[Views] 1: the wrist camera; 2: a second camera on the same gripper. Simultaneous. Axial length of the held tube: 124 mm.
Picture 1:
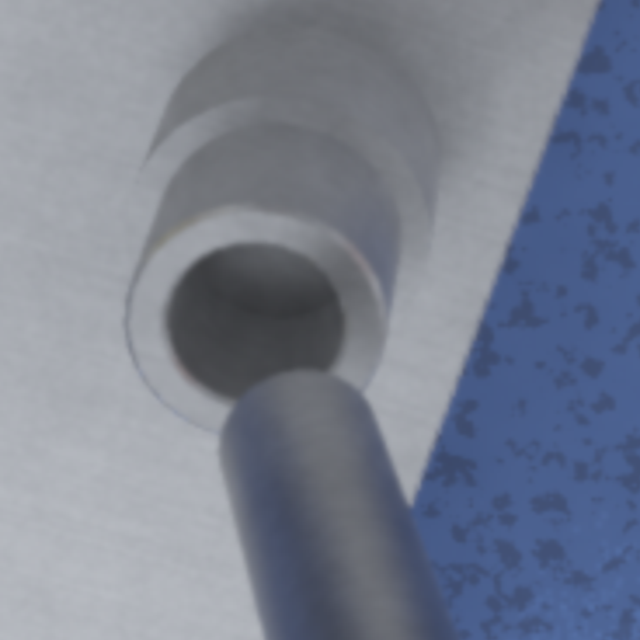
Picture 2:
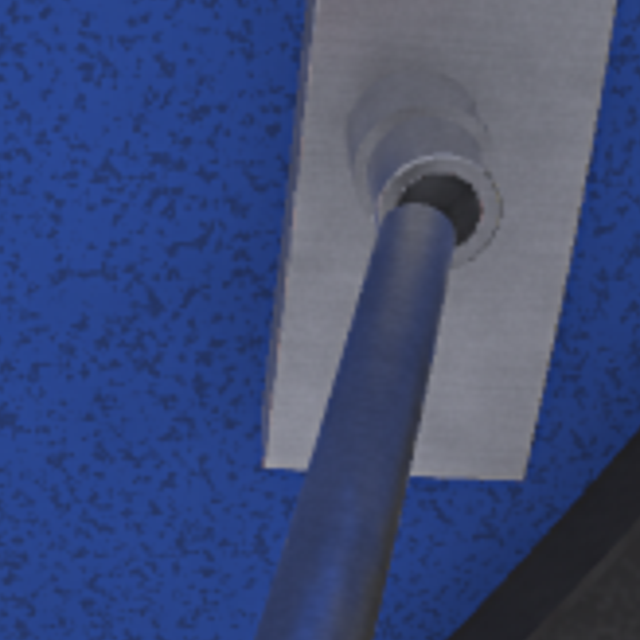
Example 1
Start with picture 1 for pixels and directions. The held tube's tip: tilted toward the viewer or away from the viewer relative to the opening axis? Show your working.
Tip at [298, 443]
20 mm back along its center line: [348, 602]
If it were straight, that would be at [262, 615]
The difference has a component of 24.5 px toward the viewer
At about 15.69 px/mm, that's 24.5 / 15.69 = 1.6 mm
Its back end leans asin(1.6 / 20) = 5° that way, so its tip points away from the viewer
=> Away
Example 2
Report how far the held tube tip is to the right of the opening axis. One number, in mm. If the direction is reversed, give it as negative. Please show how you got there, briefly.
Tip at [298, 443], opening at [255, 326]
Gap along the axis ≈ 10.7 mm
Pushed straight in, it lands at [315, 365]
Its miss has a component of 67.5 px to the right
Scale that way ≈ 15.36 px/mm
Offset = 67.5 / 15.36 = 4.4 mm
=> 4.4
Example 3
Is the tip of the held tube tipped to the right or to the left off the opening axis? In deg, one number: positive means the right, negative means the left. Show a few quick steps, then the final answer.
Tip at [298, 443]
20 mm back along its center line: [348, 602]
If it were straight, that would be at [262, 615]
The difference has a component of 81.3 px to the right
At about 17.94 px/mm, that's 81.3 / 17.94 = 4.5 mm
Its back end leans asin(4.5 / 20) = 13° that way, so its tip points to the left
=> -13
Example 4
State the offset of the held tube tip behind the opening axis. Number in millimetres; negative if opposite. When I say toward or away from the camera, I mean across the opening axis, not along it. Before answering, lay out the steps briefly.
Picture 1: tip at [298, 443], opening at [255, 326]
Picture 2: tip at [416, 238], opening at [439, 214]
Let g be the gap along the axis, d the offset away from picture 1's camera, and s the offset to the right in picture 1
s ≈ 4.4 mm
In picture 1 it looks 6.4 mm out along the axis: 0.45 g + 0.89 d - 0.02 s = 6.4
In picture 2 it looks 1.9 mm out along the axis: 0.44 g - 0.85 d - 0.28 s = 1.9
Solving: g = 10.7 mm, d = 1.9 mm
=> 1.9
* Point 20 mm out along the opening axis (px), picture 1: [215, 477]
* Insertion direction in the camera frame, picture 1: [-0.06, -0.31, 0.95]
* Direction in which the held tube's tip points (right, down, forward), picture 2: [0.28, -0.40, 0.87]
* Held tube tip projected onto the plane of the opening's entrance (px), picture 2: [407, 202]
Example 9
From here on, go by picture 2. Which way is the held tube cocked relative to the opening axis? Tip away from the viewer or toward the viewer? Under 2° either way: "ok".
ok
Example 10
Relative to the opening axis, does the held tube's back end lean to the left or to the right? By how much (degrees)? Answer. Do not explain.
Left, 14°
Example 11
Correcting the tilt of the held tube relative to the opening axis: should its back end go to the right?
Yes
